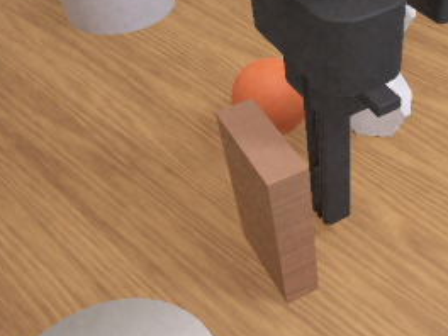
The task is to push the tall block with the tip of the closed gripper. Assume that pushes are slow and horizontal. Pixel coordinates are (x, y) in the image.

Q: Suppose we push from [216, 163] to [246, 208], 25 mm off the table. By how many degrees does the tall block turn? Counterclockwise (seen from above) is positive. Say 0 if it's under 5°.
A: 0
